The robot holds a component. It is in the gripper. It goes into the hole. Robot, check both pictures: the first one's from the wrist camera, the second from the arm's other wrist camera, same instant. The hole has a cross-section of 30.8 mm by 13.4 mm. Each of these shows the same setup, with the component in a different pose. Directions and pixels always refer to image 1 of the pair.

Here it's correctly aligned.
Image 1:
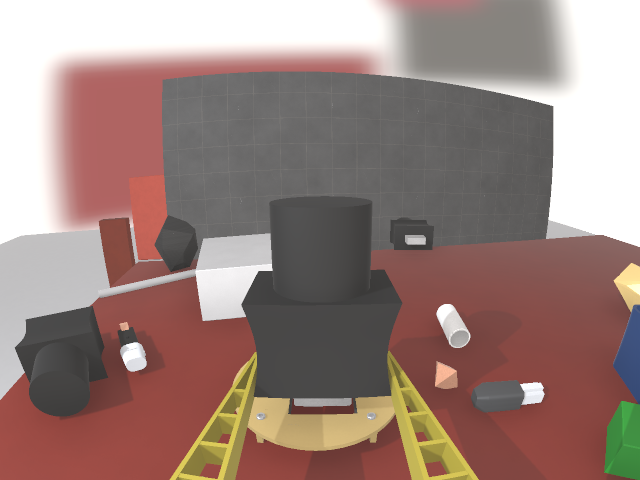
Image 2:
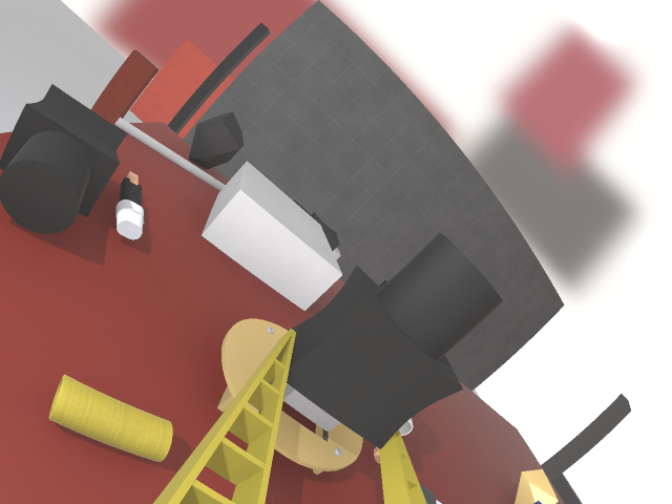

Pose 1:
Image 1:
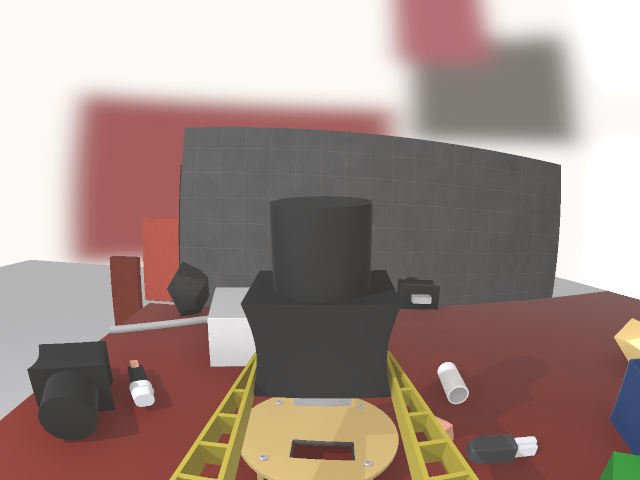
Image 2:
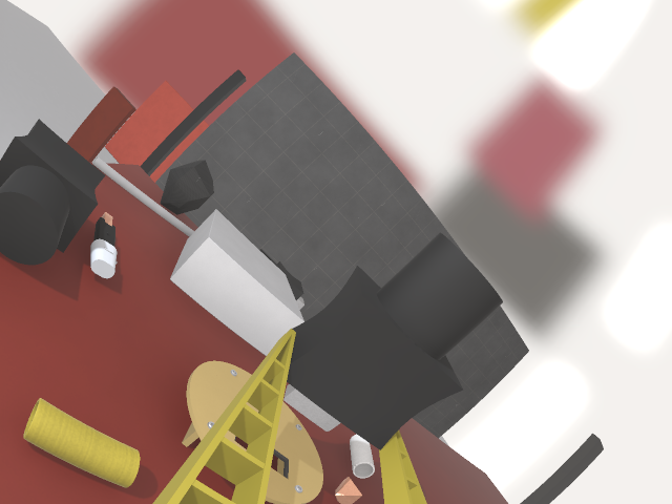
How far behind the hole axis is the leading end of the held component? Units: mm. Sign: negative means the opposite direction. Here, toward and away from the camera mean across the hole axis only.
3.7
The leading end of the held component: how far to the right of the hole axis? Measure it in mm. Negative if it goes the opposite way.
-1.2
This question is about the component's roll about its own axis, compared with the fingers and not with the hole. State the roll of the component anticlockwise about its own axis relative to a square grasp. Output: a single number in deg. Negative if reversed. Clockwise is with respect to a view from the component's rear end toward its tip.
-1.5
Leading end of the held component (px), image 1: (322, 400)
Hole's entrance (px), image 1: (322, 450)
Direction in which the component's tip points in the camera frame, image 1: [0.01, 0.97, 0.25]

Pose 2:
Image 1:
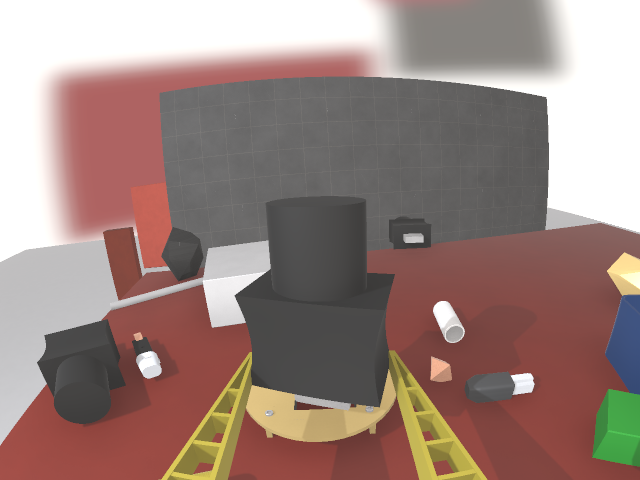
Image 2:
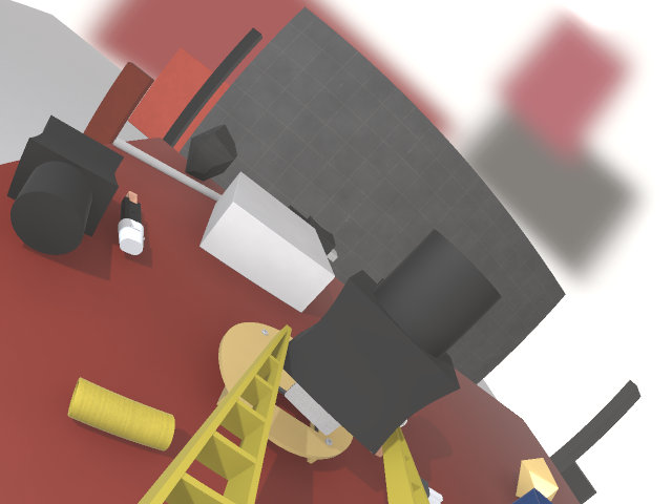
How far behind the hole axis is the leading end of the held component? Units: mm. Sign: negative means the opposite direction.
-13.4
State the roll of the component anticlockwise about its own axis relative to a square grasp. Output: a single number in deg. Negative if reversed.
-17.5
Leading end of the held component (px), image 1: (324, 400)
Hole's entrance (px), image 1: (325, 399)
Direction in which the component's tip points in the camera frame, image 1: [0.04, 0.97, 0.24]

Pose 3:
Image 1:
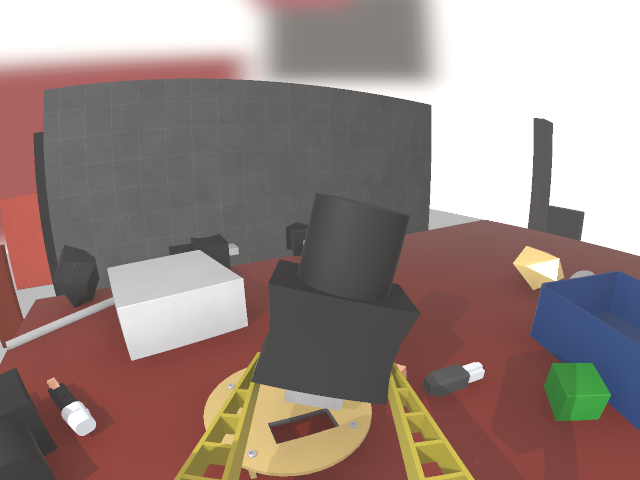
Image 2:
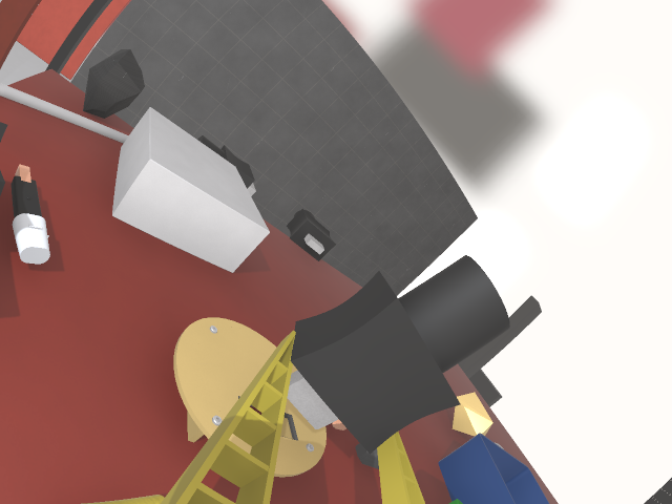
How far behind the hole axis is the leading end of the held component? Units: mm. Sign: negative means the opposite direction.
2.5
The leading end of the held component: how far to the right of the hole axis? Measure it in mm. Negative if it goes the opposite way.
4.9
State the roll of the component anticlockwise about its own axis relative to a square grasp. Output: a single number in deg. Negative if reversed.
0.5
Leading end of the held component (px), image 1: (312, 400)
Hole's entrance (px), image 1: (303, 425)
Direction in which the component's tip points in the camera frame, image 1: [-0.22, 0.96, 0.18]
